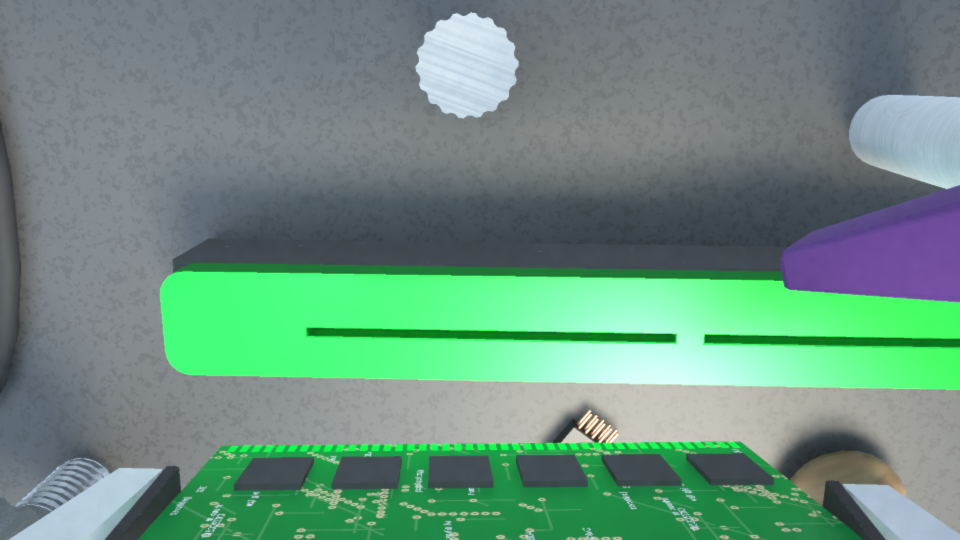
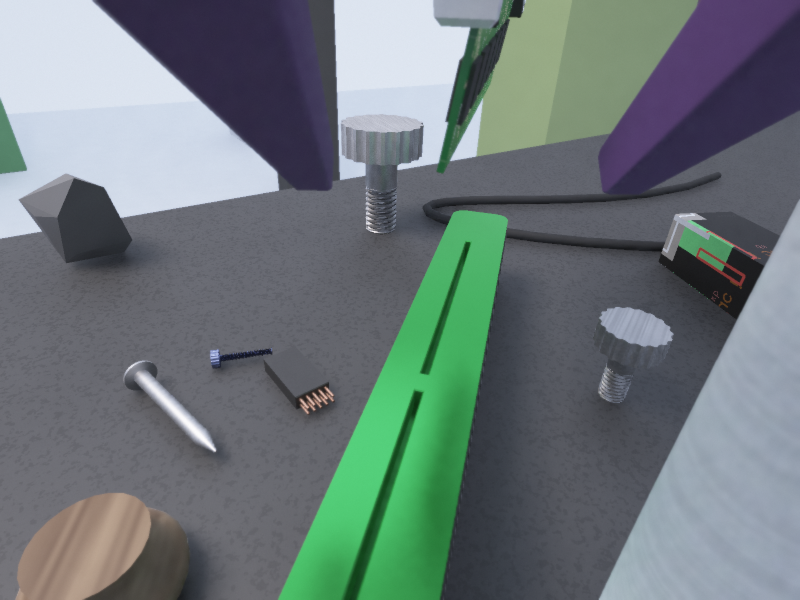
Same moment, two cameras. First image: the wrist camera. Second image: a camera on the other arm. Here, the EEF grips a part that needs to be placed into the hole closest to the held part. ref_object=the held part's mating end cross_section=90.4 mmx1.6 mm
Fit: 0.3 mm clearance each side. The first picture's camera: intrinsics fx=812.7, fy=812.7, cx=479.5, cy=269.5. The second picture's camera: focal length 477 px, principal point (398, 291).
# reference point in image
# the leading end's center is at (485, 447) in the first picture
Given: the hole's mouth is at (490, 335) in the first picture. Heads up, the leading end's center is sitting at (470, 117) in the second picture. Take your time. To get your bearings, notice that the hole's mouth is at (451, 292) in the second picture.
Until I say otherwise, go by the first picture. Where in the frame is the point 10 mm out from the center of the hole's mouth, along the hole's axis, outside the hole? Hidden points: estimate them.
(489, 349)
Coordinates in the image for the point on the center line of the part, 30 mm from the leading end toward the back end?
(497, 513)
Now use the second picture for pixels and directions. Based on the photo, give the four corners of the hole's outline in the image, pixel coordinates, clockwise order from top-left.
(465, 242), (470, 243), (429, 370), (422, 368)
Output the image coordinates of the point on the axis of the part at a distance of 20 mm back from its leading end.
(489, 42)
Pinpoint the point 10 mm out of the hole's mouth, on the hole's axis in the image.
(454, 268)
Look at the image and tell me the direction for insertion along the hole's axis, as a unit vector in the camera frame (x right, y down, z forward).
[-0.03, 0.85, 0.52]
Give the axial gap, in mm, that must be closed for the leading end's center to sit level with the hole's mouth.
60.7 mm
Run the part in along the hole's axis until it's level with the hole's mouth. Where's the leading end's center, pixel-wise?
(451, 293)
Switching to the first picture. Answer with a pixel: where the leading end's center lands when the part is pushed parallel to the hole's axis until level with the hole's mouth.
(491, 335)
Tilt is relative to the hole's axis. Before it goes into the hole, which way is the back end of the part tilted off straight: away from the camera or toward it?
The back end is tilted 10° toward the camera.
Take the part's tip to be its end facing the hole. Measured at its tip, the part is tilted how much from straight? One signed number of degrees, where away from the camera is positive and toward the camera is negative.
+10°
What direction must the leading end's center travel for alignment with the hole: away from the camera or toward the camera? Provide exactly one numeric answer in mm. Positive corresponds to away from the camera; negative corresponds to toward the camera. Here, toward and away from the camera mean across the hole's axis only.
0.0
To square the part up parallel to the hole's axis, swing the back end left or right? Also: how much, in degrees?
left, 4°
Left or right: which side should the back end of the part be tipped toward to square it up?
Left
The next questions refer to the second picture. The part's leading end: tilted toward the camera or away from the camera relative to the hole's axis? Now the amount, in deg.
away, 6°
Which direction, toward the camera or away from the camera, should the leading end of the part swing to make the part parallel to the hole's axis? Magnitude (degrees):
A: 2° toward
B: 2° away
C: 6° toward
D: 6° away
C
